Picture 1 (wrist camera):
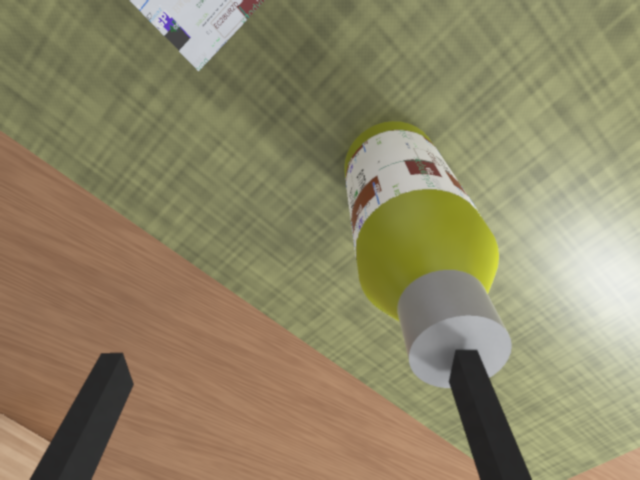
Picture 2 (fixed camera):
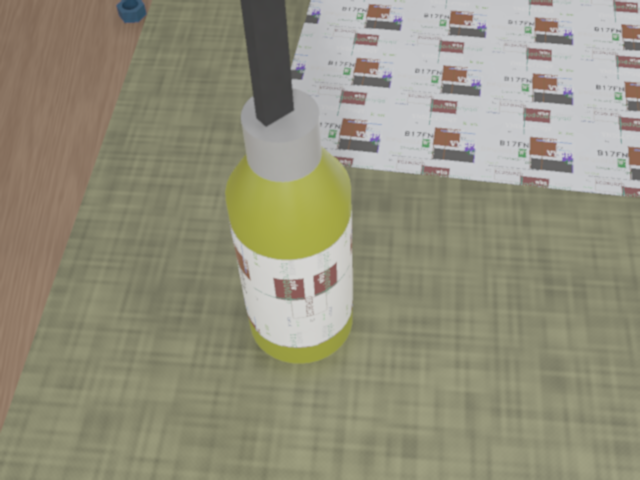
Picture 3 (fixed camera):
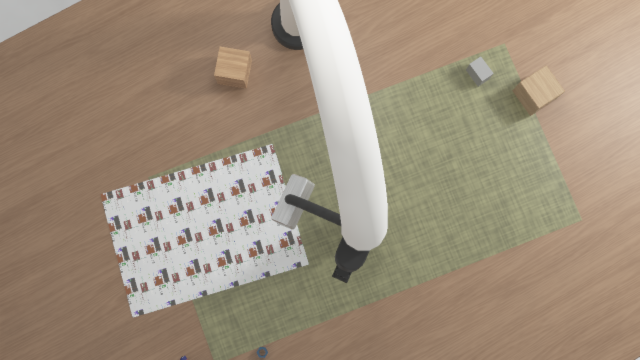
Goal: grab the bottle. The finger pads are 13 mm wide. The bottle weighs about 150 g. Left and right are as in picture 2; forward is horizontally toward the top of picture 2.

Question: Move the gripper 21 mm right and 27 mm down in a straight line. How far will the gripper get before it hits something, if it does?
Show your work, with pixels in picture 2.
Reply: Path of the gripper's tip: (199, 48) to (260, 98)
Height above the table: 138 mm to 111 mm
After 3 mm, a finger hits the bottle at (271, 131).
Answer: About 3 mm
